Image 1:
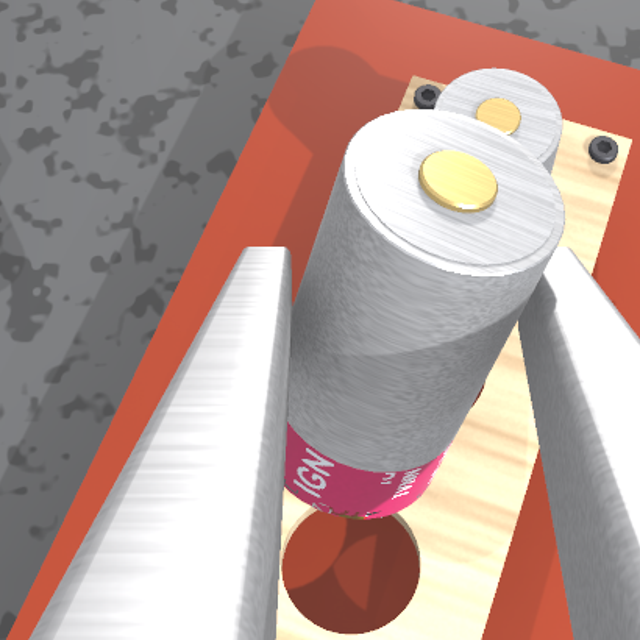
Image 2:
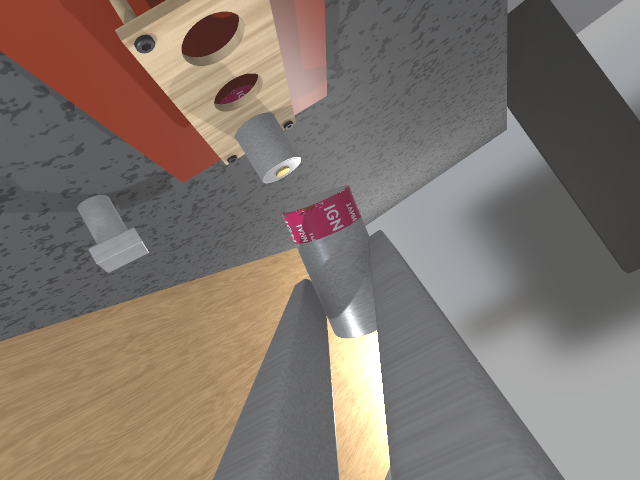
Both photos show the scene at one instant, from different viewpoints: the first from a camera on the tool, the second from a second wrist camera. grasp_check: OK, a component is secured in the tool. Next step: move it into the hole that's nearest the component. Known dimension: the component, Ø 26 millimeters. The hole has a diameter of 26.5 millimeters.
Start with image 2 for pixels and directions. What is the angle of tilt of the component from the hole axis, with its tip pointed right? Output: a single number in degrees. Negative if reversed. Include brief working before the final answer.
Tip at x=315, y=198
50 mm back along its center line: x=365, y=319
If it were straight, that would be at x=391, y=319
The difference has a component of 23.1 px left
At about 2.75 px/mm, that's 23.1 / 2.75 = 8.4 mm
Its rear end leans asin(8.4 / 50) = 10° that way, so its tip points right
So: 10

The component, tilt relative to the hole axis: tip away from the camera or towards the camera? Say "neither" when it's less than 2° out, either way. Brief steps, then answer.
If it were straight, the component would be seen about 78° from end-on
It's seen about 96° from end-on
Its rear end leans 96 - 78 = 18° away from the camera, so its tip points towards the camera
So: towards

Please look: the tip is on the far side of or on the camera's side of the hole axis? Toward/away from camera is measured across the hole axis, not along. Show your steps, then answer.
Image 2: tip at x=315, y=198, hole at x=214, y=40
Image 1: tip at x=347, y=437, hole at x=350, y=562
Let g be the gap along the axis, d the offset away from image 2's camera, and s the offset to the right in image 2
s ≈ 0.3 mm
In image 2 it looks 58.6 mm out along the axis: 0.82 g + 0.57 d = 58.6
In image 1 it looks 16.7 mm out along the axis: 0.26 g + 0.94 d + 0.24 s = 16.7
Solving: g = 73.3 mm, d = -2.6 mm
So: camera's side
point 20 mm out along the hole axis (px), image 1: x=351, y=532
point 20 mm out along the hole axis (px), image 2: x=240, y=82
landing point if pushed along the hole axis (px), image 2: x=212, y=36
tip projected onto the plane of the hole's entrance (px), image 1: x=346, y=574
